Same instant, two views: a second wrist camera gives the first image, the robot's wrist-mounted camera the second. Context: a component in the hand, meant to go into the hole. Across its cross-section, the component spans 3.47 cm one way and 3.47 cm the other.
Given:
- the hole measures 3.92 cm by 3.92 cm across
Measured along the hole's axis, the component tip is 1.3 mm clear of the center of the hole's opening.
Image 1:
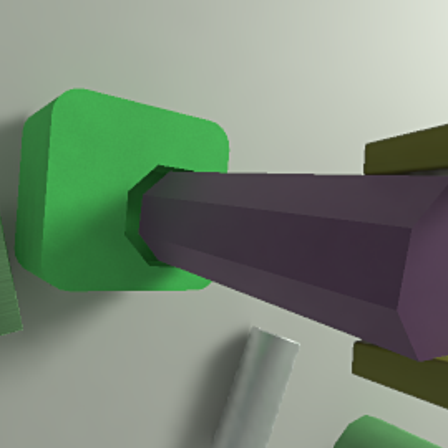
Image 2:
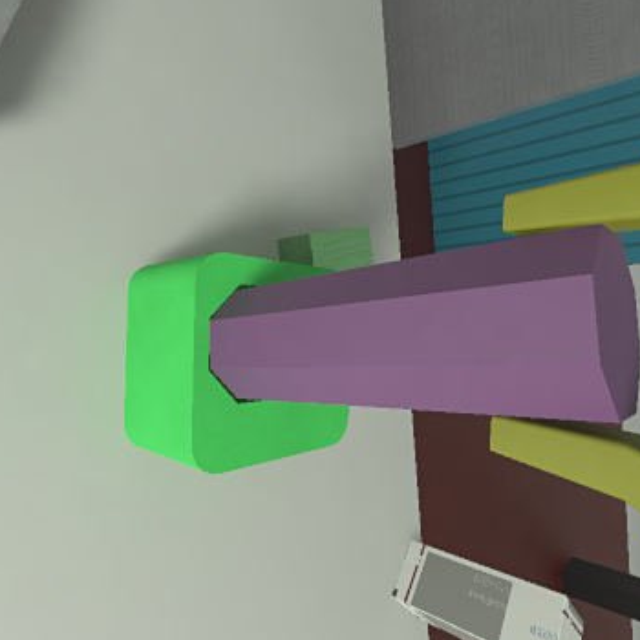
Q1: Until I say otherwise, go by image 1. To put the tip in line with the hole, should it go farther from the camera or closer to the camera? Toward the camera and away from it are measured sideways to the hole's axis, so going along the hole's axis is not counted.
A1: Closer
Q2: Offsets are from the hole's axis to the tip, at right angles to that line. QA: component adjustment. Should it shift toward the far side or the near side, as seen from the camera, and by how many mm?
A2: Near side, 3 mm
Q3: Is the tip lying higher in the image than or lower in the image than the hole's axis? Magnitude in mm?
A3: 0 mm
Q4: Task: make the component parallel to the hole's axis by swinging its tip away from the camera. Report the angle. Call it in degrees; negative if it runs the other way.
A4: -1
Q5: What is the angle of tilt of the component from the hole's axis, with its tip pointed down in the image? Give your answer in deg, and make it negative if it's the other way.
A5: -4
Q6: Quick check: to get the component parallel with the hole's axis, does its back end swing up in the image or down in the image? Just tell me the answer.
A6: Up
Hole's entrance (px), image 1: (172, 217)
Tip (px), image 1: (180, 218)
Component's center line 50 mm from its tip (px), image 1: (265, 234)
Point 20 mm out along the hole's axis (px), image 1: (200, 219)
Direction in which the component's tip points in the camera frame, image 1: [-0.52, -0.16, 0.84]
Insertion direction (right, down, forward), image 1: [-0.54, -0.09, 0.84]
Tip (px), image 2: (253, 343)
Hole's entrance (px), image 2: (257, 343)
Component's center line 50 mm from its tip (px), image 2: (376, 336)
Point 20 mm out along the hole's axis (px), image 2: (299, 345)
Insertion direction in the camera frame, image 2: [-0.72, 0.02, 0.69]
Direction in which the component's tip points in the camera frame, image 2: [-0.73, 0.09, 0.68]
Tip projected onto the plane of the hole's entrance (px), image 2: (251, 343)
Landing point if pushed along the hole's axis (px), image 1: (178, 218)
